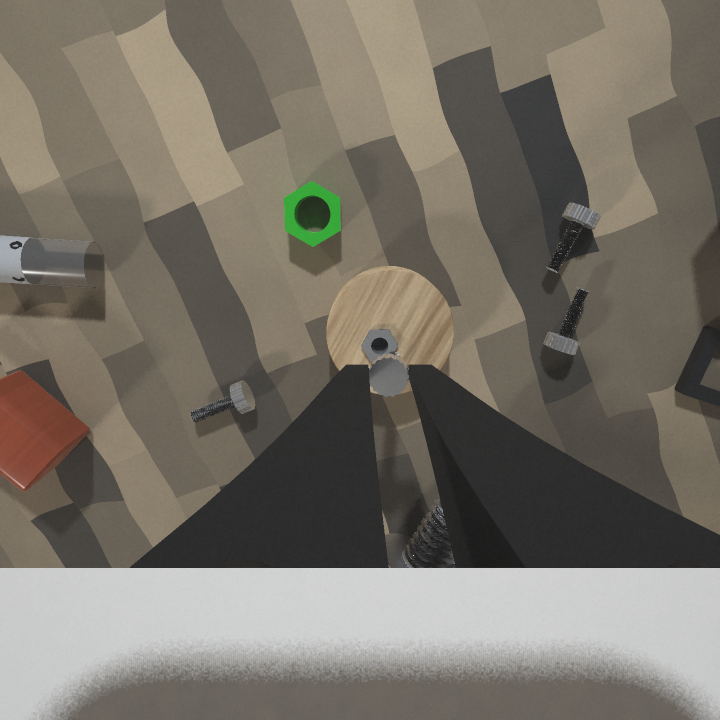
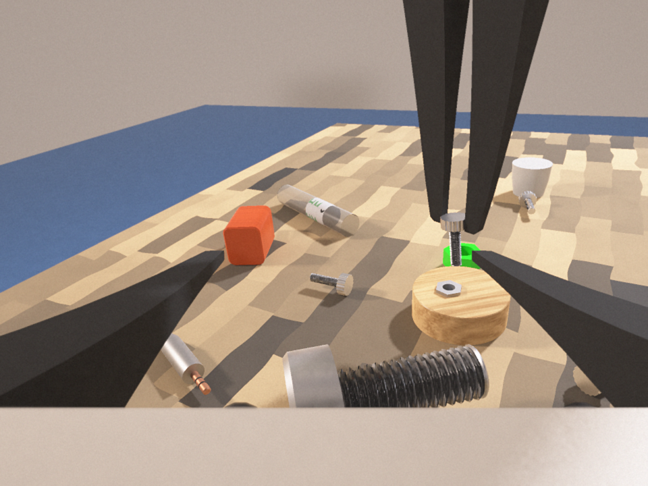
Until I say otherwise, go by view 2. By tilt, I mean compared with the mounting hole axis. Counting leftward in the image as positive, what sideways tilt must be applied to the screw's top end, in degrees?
-5°
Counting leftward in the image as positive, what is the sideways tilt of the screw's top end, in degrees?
5°
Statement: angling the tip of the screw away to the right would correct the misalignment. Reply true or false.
false
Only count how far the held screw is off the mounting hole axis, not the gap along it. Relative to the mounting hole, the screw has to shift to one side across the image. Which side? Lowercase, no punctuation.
left
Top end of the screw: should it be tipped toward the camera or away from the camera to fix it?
toward
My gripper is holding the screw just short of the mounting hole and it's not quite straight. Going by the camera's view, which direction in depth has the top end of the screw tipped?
Away from the camera
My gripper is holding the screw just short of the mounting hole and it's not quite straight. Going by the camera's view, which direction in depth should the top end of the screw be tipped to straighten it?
Toward the camera
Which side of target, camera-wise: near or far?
Near.
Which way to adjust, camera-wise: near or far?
Far.
